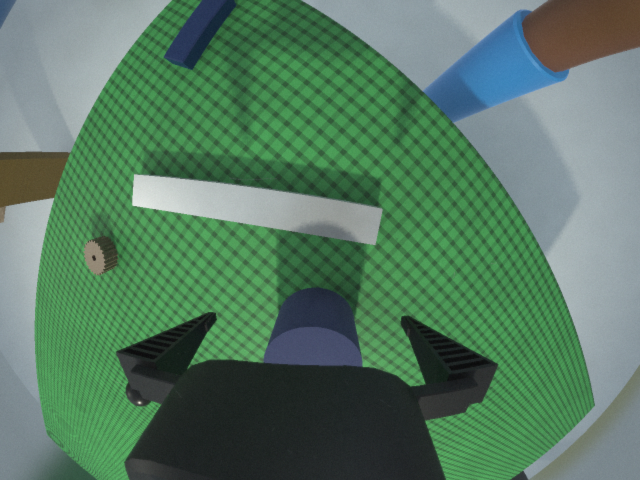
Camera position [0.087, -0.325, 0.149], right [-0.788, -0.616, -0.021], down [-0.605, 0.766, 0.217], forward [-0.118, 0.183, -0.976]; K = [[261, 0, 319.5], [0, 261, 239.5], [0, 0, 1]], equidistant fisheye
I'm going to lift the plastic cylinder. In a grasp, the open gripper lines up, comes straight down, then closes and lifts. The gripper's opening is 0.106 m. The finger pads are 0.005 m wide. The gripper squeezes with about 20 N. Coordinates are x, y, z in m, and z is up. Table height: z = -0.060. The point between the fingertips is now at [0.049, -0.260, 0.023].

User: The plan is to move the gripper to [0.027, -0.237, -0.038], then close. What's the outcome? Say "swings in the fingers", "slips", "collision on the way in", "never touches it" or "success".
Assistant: success

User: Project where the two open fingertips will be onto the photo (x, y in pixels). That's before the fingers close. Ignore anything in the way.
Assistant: [252, 315] and [380, 317]
